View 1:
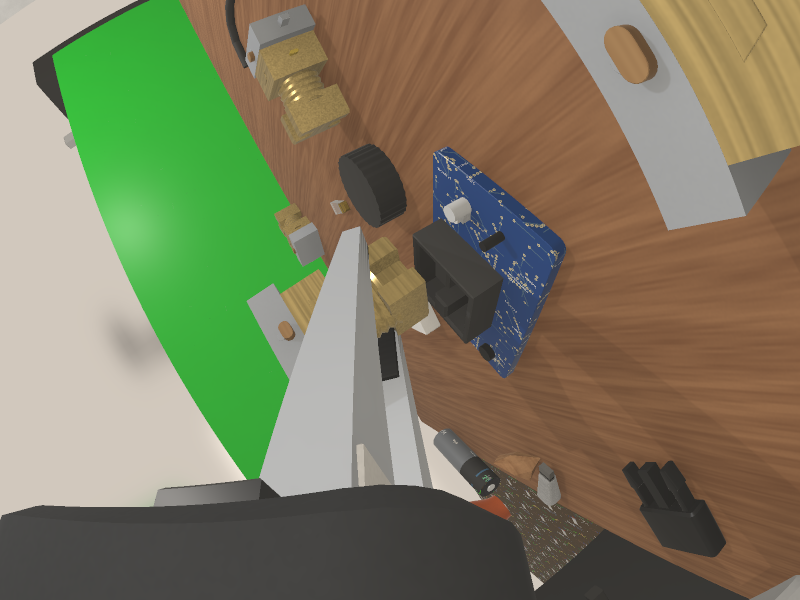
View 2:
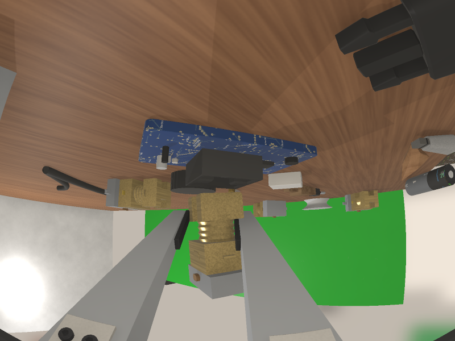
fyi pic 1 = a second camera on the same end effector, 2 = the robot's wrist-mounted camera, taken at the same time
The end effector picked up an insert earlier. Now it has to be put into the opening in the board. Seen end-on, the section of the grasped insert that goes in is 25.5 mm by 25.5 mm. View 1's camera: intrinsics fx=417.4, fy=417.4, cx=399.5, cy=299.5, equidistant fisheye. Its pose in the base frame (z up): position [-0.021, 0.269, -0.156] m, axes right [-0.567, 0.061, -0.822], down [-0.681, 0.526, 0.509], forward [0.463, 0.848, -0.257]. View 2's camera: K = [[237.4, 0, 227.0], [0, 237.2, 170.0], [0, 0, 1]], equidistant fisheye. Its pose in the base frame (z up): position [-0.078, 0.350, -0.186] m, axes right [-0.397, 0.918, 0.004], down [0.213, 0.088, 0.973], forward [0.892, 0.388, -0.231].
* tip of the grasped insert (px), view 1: (408, 275)
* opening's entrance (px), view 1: (440, 291)
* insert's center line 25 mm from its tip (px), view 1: (353, 311)
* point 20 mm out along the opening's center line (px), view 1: (395, 320)
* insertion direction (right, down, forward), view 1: [0.82, -0.51, 0.26]
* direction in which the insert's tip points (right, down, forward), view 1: [0.82, -0.55, 0.19]
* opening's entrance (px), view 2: (221, 183)
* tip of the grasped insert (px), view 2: (213, 195)
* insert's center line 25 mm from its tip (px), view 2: (216, 236)
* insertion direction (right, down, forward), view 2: [0.00, -0.97, 0.23]
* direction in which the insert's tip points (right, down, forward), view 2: [-0.08, -0.98, 0.19]
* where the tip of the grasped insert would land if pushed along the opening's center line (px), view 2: (213, 186)
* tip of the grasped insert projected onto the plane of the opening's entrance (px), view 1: (419, 269)
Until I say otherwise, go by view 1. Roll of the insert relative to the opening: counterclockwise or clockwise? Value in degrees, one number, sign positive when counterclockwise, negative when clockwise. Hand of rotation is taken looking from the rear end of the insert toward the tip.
-1
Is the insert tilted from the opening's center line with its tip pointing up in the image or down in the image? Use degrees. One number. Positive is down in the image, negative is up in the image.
-2
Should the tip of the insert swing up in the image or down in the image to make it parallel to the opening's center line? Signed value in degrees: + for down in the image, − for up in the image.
2
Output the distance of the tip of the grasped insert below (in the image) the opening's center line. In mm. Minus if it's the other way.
-11
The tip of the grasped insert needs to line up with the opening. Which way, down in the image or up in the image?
down
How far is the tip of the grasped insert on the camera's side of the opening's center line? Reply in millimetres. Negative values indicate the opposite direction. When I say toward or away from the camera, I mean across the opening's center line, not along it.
-6
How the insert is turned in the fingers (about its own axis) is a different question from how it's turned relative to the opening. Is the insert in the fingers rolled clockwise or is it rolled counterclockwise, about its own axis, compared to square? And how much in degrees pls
25 degrees clockwise
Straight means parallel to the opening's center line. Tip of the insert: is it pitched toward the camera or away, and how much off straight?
Toward, 4°
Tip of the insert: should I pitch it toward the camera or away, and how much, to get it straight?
Away, 4°
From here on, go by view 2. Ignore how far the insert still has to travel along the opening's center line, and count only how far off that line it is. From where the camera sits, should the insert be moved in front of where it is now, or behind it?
in front
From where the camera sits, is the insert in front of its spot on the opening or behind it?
behind
